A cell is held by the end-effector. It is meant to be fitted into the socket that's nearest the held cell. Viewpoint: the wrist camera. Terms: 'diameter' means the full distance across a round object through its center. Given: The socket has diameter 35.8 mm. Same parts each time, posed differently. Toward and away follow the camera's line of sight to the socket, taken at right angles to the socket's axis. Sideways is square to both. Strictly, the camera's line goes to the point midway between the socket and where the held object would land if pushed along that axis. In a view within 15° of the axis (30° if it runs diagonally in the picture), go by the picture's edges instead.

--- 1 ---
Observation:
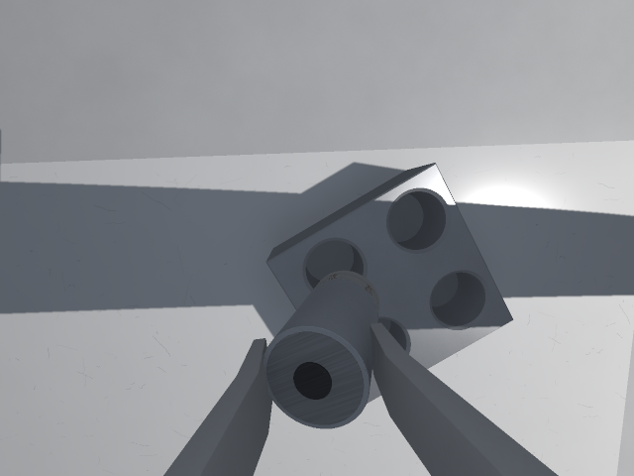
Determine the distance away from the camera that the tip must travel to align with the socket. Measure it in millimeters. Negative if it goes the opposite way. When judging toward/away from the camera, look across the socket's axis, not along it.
-7.8
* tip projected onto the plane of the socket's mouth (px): [337, 282]
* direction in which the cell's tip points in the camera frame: [0.25, -0.16, 0.95]

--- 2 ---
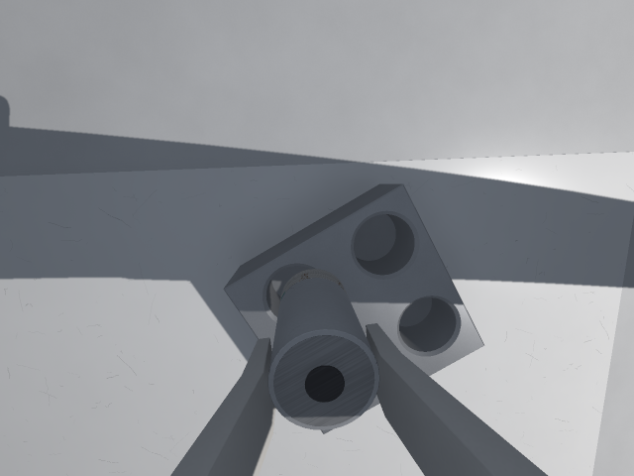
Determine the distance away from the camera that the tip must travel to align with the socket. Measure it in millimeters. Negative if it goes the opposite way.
+6.2
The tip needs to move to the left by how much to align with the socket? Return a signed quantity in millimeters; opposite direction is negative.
+8.8
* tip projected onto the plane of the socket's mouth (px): [311, 285]
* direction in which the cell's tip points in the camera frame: [-0.06, -0.18, 0.98]
